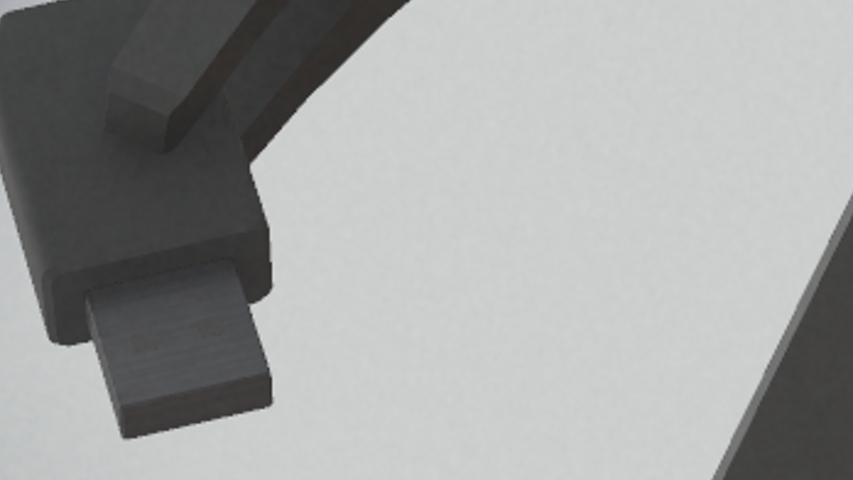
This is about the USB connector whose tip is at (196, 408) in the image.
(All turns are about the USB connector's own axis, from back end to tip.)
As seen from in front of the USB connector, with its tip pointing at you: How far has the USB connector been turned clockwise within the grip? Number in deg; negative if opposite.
-10

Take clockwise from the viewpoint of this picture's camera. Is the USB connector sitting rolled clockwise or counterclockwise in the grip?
Counterclockwise

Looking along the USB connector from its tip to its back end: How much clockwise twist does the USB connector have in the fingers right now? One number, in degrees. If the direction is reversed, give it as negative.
-10

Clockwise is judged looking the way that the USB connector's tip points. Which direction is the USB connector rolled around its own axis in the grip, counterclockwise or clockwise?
Clockwise
